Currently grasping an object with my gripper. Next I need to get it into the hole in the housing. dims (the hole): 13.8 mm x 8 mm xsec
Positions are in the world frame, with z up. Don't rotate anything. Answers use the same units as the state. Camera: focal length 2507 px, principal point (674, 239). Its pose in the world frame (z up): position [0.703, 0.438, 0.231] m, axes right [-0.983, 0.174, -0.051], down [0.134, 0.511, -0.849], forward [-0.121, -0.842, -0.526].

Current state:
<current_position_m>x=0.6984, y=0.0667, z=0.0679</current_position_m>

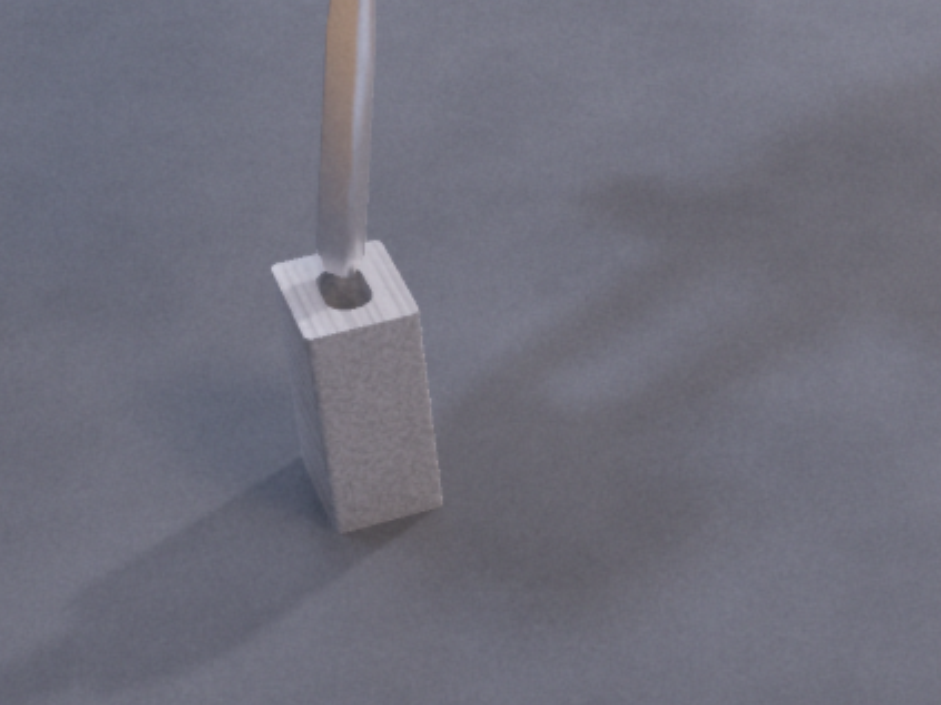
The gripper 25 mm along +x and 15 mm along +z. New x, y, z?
x=0.7234, y=0.0667, z=0.0829
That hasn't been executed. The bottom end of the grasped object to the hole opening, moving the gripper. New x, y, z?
x=0.6979, y=0.0691, z=0.0662
